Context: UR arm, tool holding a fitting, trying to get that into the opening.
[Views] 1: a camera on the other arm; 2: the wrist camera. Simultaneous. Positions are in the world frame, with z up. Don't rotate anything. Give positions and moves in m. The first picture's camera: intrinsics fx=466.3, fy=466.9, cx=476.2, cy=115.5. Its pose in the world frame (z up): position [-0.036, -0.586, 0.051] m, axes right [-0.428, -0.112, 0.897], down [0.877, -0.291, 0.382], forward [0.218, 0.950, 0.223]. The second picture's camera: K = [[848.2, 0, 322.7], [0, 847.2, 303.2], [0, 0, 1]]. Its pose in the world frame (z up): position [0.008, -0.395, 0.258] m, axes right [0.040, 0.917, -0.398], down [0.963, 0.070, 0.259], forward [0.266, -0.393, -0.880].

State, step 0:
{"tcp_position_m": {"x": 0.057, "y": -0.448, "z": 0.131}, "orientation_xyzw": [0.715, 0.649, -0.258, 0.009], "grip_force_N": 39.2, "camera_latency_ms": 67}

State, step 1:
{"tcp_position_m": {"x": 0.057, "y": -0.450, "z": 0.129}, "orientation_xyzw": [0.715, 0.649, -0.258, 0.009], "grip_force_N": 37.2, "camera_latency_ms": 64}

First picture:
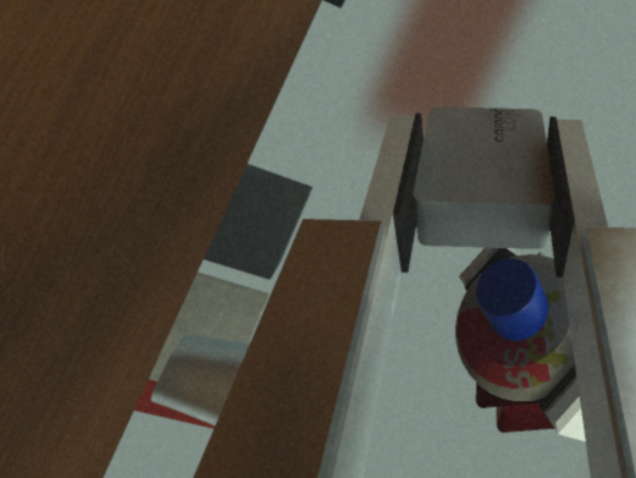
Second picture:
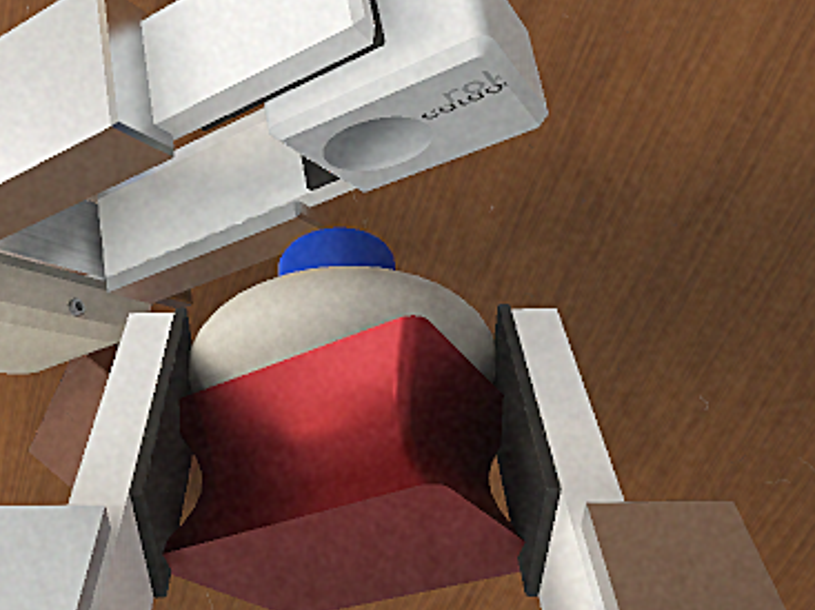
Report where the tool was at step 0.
{"x": 0.057, "y": -0.448, "z": 0.131}
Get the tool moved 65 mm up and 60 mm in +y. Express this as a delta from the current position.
{"x": 0.000, "y": 0.060, "z": 0.065}
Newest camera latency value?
64 ms
